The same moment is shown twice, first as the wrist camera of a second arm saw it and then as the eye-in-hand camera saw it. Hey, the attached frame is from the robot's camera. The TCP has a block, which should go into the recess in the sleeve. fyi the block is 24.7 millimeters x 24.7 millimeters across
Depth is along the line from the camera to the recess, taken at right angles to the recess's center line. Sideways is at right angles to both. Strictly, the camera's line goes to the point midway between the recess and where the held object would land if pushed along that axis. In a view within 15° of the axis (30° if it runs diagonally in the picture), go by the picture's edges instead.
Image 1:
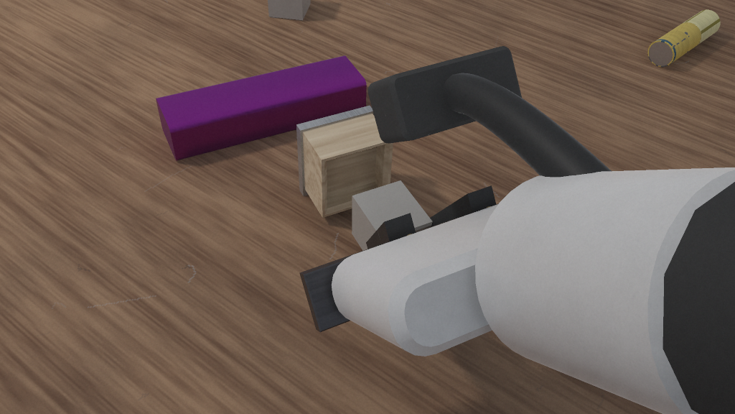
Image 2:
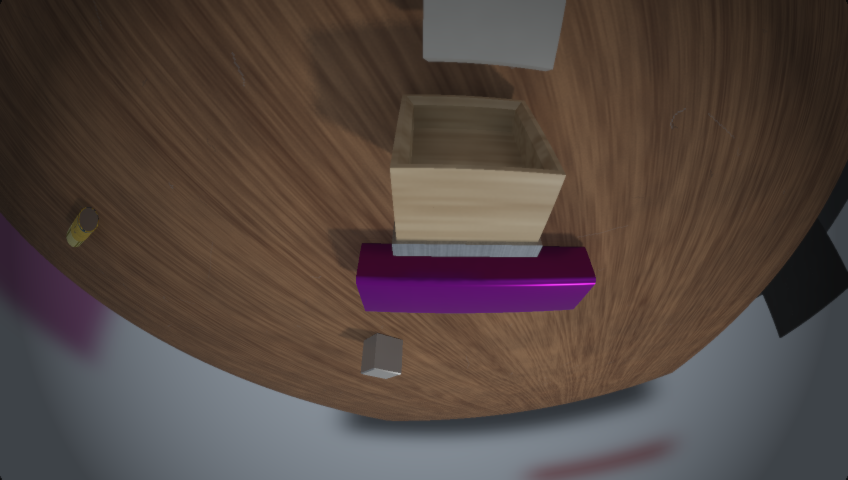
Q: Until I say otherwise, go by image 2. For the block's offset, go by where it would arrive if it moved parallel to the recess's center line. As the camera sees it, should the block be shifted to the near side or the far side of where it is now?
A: the near side
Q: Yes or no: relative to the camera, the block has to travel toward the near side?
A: Yes
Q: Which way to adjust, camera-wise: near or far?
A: Near.
